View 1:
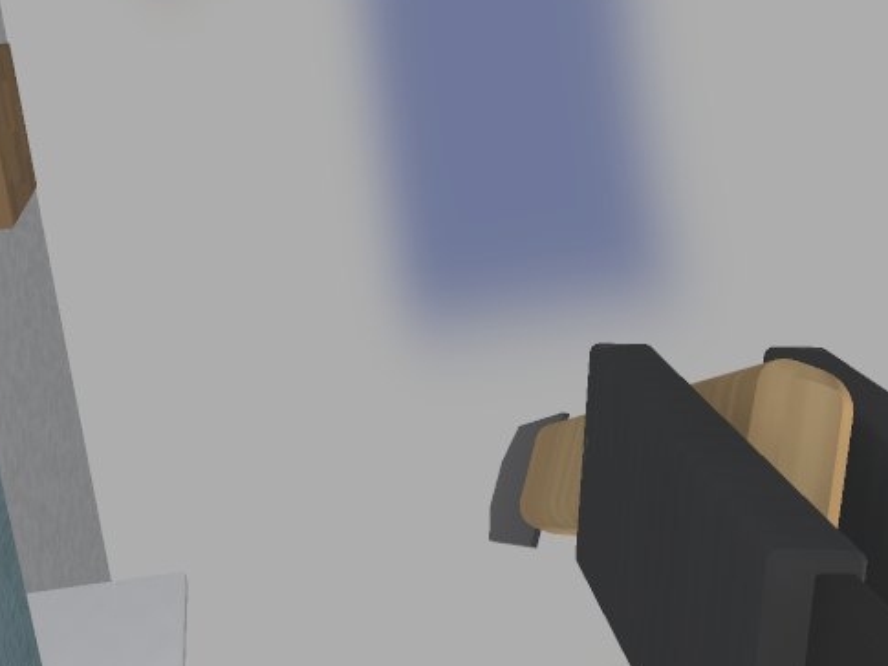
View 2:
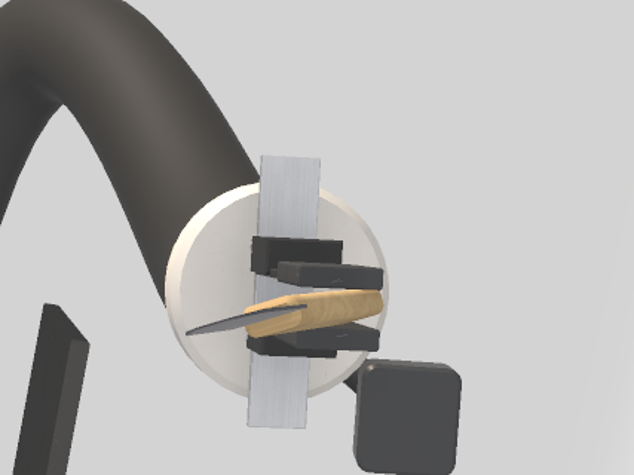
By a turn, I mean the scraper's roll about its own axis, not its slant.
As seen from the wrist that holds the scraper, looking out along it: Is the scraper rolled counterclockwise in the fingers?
No

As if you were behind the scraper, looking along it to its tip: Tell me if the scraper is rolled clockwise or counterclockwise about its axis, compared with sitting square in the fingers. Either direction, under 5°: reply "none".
Clockwise

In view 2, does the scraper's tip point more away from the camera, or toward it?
Toward
